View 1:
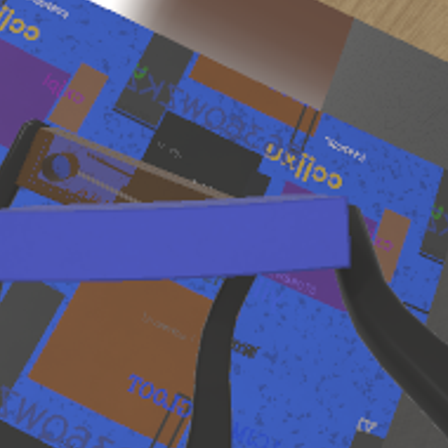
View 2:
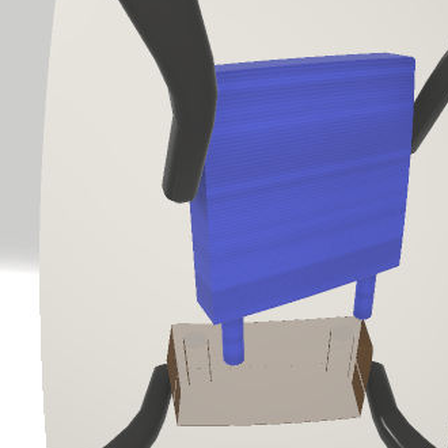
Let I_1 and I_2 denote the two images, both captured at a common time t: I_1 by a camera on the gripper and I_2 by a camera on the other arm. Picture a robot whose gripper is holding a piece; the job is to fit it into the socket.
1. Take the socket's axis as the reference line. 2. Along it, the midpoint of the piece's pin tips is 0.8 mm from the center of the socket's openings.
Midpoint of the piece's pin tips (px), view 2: [302, 338]
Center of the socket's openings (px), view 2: [269, 337]
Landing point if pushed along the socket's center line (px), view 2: [302, 340]
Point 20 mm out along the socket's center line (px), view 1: [127, 211]
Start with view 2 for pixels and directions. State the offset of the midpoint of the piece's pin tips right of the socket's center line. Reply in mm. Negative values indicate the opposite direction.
+7.0
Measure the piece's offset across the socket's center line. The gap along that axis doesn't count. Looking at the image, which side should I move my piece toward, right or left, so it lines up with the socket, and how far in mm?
Left, 7.0 mm
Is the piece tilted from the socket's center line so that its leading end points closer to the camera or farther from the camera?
Closer
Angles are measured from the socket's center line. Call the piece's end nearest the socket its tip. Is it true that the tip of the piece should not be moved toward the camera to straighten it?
Yes
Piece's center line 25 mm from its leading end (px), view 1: [167, 230]
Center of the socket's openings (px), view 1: [136, 201]
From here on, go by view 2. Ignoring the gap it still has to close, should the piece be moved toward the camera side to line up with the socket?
No
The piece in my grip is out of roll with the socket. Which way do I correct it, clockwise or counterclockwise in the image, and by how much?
Clockwise, by 24°.
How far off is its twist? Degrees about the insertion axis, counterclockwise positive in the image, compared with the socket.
+24
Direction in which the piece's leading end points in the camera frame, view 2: [0.05, 0.94, 0.33]
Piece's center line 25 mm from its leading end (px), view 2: [306, 233]
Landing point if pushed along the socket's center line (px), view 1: [167, 223]
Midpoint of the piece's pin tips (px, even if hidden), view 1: [167, 223]
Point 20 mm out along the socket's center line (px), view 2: [270, 260]
